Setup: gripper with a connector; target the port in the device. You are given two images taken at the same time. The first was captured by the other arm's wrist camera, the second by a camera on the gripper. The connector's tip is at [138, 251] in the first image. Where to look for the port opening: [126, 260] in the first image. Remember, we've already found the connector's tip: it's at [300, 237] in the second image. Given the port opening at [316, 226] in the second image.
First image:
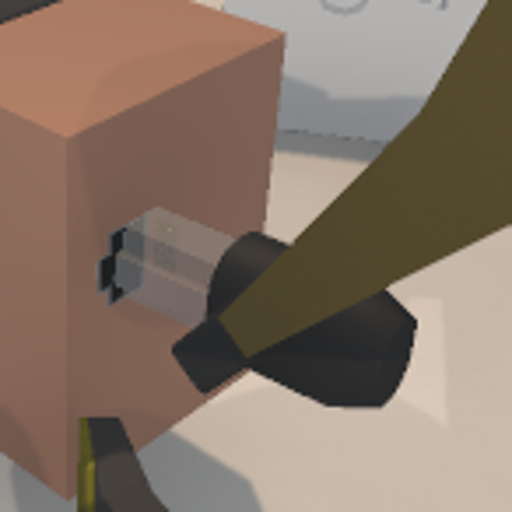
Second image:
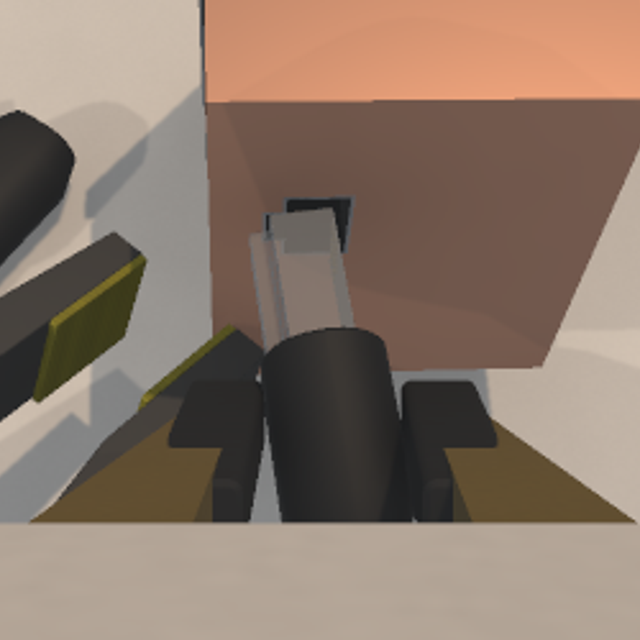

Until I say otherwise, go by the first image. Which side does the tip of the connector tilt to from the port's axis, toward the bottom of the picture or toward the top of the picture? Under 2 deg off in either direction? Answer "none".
down
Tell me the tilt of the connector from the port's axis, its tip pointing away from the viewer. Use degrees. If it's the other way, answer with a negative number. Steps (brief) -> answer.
Tip at [138, 251]
30 mm back along its center line: [336, 337]
If it were straight, that would be at [322, 348]
The difference has a component of 8.4 px away from the viewer
At about 3.36 px/mm, that's 8.4 / 3.36 = 2.5 mm
Its tail end leans asin(2.5 / 30) = 5° that way, so its tip points toward the viewer
Answer: -5
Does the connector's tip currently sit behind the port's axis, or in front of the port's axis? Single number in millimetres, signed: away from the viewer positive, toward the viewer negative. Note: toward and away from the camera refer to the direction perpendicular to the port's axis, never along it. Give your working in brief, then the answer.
The first image: tip at [138, 251], port at [126, 260]
The second image: tip at [300, 237], port at [316, 226]
Let g be the gap along the axis, d the offset away from the first image's camera, and s the offset downward in the first image
s ≈ -1.9 mm
In the first image it looks 0.7 mm out along the axis: 0.83 g + 0.55 d = 0.7
In the second image it looks -1.8 mm across the axis (right is positive): 0.69 d - 0.72 s = -1.8
Solving: g = 3.9 mm, d = -4.6 mm
Answer: -4.6
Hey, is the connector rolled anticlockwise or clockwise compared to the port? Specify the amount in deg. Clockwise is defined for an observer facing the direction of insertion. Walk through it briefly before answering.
Across its tip, its midline runs from [137, 285] to [139, 215]
Matched to the port, that would run from [136, 285] to [139, 215]
So it's rolled about 2° anticlockwise
Answer: anticlockwise, 2 deg
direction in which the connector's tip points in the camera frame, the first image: [-0.74, -0.36, 0.56]
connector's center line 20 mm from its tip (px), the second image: [329, 407]
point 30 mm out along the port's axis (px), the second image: [330, 480]
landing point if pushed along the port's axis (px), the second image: [298, 205]
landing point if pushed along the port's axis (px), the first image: [117, 240]
